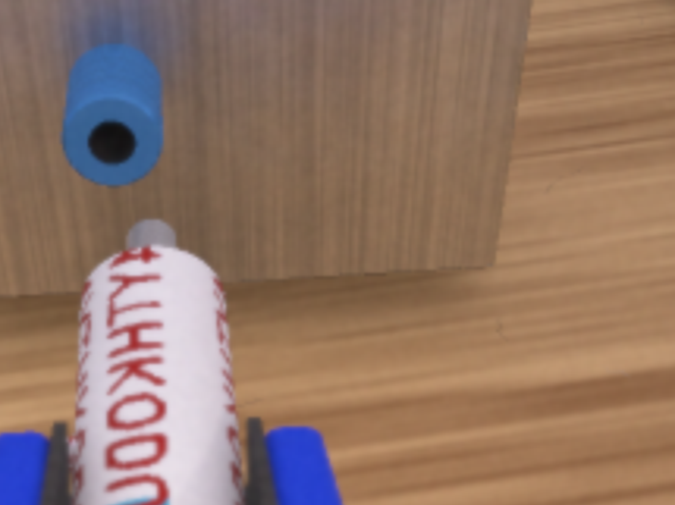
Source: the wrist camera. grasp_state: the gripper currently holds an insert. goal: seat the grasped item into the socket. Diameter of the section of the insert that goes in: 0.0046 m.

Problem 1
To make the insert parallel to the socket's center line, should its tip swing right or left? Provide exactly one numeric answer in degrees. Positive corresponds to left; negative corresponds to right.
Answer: -1

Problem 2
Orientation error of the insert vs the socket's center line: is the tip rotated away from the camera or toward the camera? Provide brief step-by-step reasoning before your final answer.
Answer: If it were straight, the insert would be seen about 32° from end-on
It's seen about 38° from end-on
Its rear end leans 38 - 32 = 6° away from the camera, so its tip points toward the camera
=> Toward

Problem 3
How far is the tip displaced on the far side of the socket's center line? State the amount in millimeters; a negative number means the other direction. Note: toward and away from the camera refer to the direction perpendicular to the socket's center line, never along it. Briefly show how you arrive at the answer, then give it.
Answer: Tip at (151, 238), socket at (112, 143)
Gap along the axis ≈ 12.6 mm
Pushed straight in, it lands at (151, 170)
Its miss has a component of 25.8 px away from the camera
Scale that way ≈ 9.13 px/mm
Offset = 25.8 / 9.13 = 2.8 mm
=> 2.8
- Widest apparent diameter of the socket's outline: 48 px
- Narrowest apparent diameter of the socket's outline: 44 px
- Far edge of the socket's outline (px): (111, 164)
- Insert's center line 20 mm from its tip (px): (155, 389)
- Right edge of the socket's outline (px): (136, 144)
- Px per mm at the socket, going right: 10.1
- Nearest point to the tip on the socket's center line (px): (108, 209)
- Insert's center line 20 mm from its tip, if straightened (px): (150, 371)
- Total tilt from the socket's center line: 6°
